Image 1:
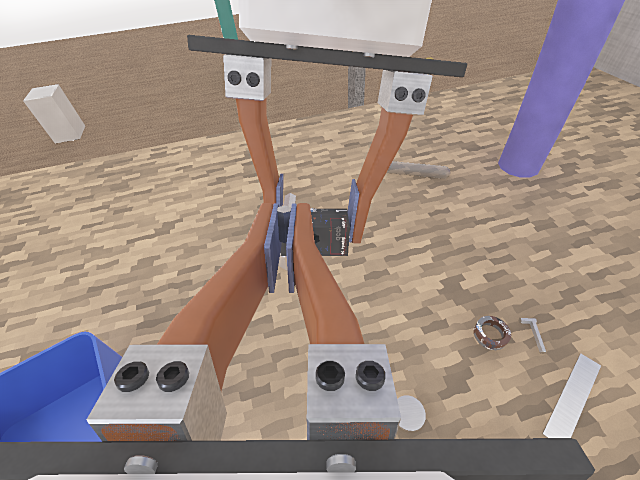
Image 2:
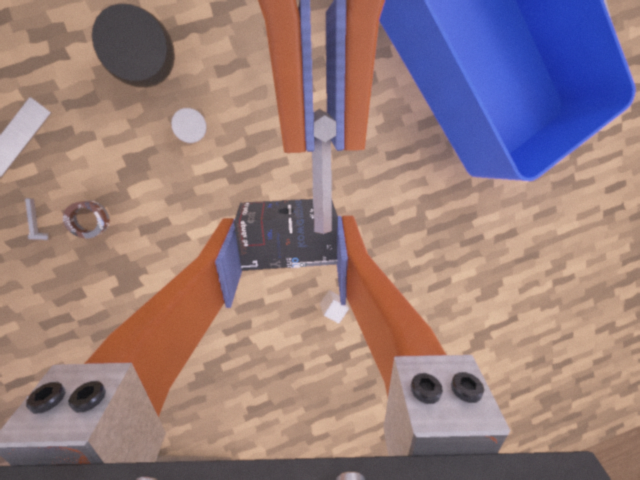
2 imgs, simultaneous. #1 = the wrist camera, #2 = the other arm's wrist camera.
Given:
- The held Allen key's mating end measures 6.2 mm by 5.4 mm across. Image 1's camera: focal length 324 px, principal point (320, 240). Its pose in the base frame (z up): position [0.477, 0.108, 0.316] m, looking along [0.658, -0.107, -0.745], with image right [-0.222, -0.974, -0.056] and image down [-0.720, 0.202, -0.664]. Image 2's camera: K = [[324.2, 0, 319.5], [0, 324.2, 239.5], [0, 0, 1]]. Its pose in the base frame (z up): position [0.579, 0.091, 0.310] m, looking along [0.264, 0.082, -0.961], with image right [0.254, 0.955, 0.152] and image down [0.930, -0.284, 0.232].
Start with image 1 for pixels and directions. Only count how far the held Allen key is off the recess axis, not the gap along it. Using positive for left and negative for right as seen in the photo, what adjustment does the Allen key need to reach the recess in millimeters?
-14 mm
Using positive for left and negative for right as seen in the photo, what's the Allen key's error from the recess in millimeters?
+14 mm
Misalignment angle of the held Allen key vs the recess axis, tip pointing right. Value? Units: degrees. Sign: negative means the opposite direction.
0
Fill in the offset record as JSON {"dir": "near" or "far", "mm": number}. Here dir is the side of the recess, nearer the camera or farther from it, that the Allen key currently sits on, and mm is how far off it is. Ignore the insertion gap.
{"dir": "near", "mm": 27}
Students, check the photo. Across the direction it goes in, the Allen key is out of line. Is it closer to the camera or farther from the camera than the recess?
Closer
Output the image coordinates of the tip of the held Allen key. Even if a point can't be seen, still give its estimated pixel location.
(290, 198)
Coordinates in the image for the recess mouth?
(314, 238)
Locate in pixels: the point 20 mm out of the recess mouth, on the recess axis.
(314, 260)
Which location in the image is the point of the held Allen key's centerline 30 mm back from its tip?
(286, 229)
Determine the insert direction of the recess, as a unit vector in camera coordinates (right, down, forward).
[-0.01, -0.56, 0.83]
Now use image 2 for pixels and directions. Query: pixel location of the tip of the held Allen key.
(322, 230)
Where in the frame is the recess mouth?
(286, 210)
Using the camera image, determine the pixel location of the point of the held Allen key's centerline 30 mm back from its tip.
(320, 133)
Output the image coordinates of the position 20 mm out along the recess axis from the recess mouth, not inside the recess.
(282, 161)
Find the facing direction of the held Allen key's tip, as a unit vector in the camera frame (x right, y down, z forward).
[0.02, 0.88, 0.47]
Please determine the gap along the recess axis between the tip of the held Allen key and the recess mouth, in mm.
4 mm
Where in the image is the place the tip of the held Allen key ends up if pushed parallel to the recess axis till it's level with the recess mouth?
(322, 241)
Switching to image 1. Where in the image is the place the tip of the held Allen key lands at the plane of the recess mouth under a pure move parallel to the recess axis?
(291, 194)
